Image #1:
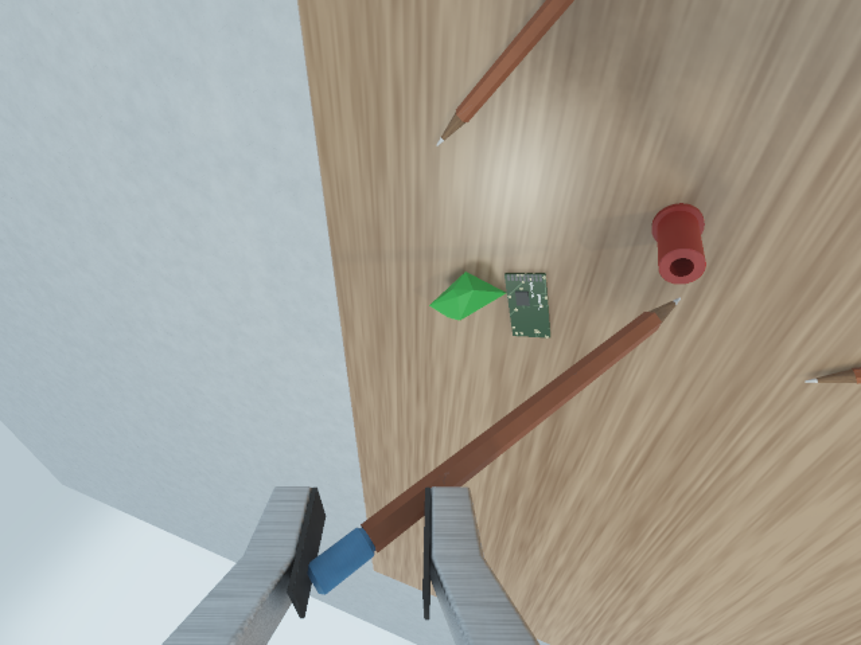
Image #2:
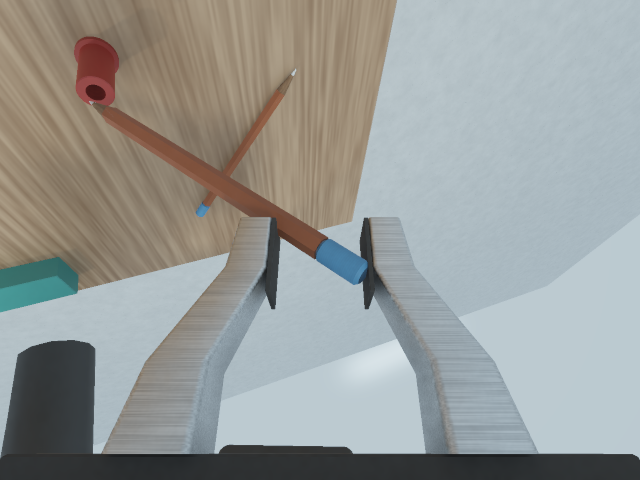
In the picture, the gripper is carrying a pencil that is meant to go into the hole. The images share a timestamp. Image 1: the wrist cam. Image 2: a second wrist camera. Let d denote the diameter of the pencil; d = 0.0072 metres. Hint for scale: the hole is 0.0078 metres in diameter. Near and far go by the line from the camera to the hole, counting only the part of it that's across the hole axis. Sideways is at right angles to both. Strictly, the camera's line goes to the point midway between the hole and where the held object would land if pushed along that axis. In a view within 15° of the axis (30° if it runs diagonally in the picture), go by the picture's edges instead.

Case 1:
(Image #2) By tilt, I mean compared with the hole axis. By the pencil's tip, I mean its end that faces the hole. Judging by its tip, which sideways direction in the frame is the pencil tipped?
Left

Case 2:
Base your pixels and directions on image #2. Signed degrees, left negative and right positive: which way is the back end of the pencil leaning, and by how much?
+25°

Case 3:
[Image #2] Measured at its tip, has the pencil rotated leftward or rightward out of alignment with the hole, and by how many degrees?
Leftward, 25°

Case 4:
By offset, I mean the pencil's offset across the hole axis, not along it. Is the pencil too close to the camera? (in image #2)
Yes.

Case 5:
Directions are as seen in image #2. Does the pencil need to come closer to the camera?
No.

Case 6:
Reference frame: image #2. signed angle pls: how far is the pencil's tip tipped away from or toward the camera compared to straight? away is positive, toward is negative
+20°

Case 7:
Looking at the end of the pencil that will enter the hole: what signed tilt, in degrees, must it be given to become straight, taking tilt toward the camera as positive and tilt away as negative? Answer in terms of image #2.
20°

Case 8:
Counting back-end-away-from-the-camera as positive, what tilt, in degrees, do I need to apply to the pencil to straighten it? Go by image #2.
20 degrees

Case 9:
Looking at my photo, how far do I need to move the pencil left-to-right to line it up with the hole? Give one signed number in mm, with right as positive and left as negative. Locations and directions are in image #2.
+2 mm
